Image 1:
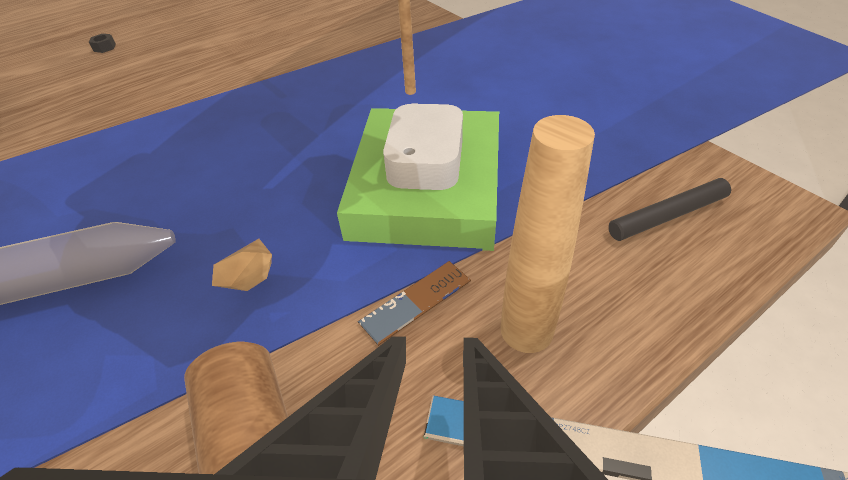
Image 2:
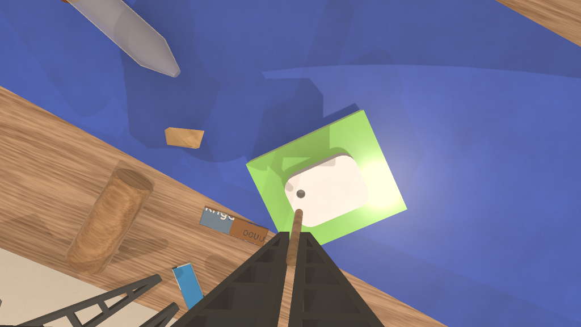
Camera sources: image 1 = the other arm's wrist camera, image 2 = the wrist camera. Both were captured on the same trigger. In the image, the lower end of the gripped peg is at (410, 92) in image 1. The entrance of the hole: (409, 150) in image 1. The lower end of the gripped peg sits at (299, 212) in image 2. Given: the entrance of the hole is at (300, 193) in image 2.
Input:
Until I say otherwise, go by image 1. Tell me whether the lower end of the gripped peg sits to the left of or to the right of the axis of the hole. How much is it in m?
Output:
Right, 0.0028 m
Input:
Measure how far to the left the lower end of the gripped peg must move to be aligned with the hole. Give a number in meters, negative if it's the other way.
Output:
0.0028
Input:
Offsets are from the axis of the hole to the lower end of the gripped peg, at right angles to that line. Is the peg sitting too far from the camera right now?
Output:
No
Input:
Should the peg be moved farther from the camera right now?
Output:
Yes
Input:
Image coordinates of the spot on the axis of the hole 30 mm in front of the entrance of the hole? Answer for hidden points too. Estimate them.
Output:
(404, 97)
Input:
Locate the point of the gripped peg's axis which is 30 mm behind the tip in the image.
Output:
(405, 26)
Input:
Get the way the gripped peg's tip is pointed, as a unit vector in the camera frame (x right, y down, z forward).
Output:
[0.05, 0.68, 0.73]
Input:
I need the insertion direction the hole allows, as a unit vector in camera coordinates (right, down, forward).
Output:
[0.04, 0.68, 0.73]
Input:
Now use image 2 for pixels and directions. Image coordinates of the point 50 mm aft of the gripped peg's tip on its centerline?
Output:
(294, 243)
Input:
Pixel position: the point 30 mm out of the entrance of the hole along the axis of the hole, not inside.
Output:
(298, 205)
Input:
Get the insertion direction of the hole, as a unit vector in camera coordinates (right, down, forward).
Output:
[0.07, -0.15, 0.99]
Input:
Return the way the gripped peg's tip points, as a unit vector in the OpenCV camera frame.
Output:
[0.07, -0.15, 0.99]
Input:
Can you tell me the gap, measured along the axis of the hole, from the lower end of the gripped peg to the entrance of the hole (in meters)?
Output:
0.0333 m
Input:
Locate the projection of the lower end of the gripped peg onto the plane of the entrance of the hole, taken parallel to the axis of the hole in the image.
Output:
(301, 198)
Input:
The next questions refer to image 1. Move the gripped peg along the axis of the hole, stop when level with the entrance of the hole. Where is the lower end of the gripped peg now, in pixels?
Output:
(414, 152)
